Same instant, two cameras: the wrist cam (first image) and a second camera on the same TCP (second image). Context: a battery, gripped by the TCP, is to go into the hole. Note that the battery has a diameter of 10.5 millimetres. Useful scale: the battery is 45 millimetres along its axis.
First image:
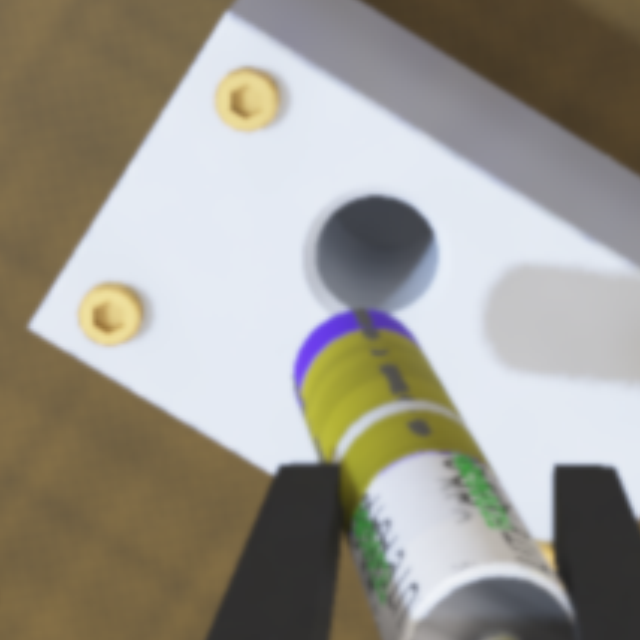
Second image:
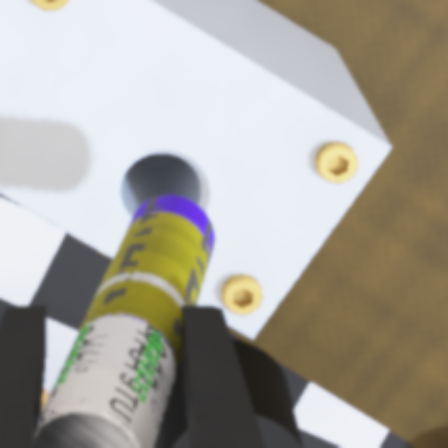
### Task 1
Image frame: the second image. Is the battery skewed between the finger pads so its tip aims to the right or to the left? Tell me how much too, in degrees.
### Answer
Right, 13°

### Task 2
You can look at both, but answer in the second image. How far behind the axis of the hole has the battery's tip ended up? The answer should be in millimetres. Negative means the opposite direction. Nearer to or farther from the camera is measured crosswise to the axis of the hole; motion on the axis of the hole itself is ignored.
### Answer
-3.3

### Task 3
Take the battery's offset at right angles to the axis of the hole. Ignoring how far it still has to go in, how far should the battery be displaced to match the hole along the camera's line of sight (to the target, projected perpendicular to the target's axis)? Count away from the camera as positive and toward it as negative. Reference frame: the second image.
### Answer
+3.3 mm

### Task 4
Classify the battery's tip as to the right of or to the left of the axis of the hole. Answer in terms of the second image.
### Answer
Right

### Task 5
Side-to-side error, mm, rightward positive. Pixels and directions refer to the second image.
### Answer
1.0 mm

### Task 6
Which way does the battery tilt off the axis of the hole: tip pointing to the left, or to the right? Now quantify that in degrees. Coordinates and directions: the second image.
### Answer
Right, 13°

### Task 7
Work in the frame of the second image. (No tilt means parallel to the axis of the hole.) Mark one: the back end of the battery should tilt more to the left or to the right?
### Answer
right

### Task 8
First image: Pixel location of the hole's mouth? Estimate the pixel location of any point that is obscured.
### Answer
[376, 258]

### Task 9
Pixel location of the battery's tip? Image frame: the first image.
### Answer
[357, 371]

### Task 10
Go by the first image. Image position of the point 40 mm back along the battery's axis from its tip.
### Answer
[475, 622]

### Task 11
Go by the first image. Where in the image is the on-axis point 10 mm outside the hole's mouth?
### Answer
[371, 295]

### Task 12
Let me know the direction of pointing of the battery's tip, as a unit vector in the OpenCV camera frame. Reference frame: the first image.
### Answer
[-0.22, -0.14, 0.96]

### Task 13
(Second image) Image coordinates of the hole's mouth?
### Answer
[161, 194]

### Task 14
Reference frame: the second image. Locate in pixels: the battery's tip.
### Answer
[172, 233]

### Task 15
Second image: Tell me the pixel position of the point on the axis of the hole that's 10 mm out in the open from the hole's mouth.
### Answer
[164, 227]

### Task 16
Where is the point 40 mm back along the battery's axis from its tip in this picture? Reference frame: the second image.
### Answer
[95, 434]

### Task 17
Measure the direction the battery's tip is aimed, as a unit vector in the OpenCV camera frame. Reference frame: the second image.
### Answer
[0.22, -0.22, 0.95]

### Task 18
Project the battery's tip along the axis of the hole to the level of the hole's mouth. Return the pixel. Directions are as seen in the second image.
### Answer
[166, 171]

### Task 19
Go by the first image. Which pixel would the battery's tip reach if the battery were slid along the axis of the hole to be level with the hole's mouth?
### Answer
[369, 295]
